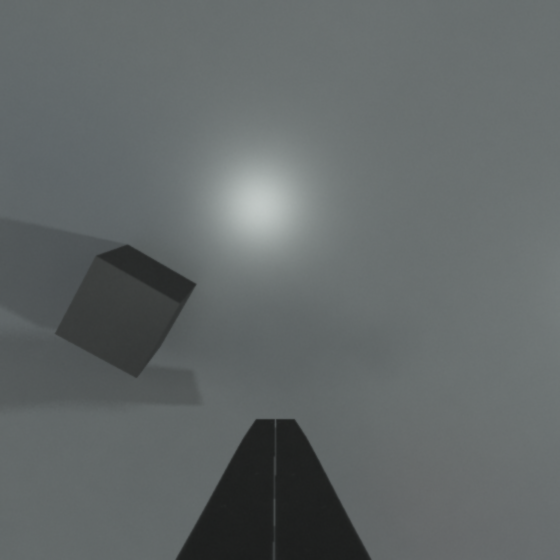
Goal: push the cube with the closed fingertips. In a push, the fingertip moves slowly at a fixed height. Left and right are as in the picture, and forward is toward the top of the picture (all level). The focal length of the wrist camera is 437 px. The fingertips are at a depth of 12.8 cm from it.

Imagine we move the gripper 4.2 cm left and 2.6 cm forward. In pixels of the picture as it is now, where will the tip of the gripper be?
[123, 349]

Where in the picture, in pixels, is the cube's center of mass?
[132, 306]

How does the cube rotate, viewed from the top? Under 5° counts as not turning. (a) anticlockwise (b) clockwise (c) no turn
b

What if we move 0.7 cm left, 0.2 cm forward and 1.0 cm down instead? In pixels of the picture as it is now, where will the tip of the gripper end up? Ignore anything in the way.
[254, 411]

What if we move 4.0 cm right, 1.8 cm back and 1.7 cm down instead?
[393, 453]
